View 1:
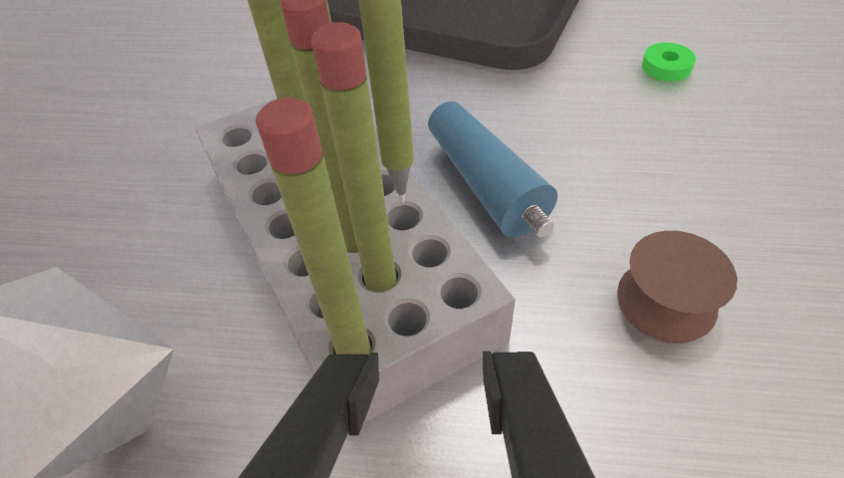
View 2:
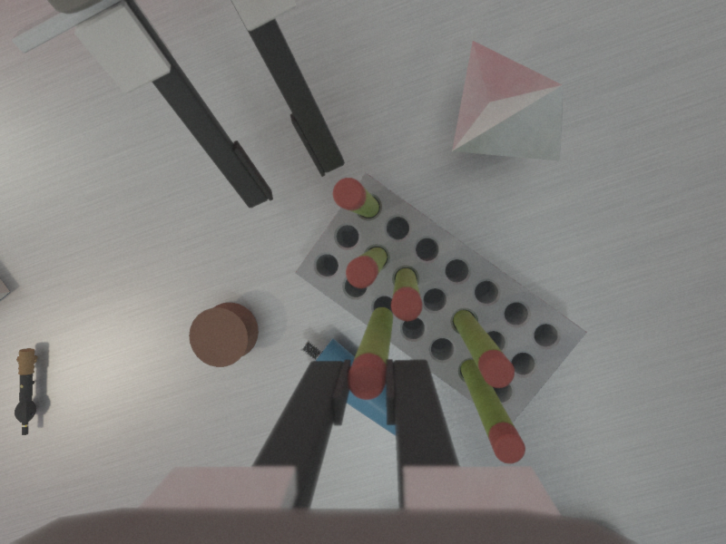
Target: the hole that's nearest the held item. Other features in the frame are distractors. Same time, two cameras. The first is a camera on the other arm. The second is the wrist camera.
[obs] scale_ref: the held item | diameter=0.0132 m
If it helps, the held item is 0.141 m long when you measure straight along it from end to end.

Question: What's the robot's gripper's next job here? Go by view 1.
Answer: It's lined up and straight, so slide it straight in.
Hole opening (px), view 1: [403, 215]
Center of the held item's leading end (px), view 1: [402, 202]
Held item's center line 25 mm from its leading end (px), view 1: [397, 159]
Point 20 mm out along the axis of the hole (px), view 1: [399, 184]
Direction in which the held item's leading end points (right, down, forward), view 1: [0.05, 0.63, 0.78]
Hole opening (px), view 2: [384, 307]
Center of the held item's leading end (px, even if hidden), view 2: [383, 310]
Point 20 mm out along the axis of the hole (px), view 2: [383, 312]
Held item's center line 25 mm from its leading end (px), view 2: [382, 318]
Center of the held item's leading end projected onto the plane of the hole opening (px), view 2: [384, 308]
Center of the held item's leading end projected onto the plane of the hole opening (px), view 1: [403, 214]
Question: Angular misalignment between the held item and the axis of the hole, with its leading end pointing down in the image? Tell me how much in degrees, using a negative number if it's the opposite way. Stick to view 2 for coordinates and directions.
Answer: 0
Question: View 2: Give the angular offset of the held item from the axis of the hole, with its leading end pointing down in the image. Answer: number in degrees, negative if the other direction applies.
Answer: 0
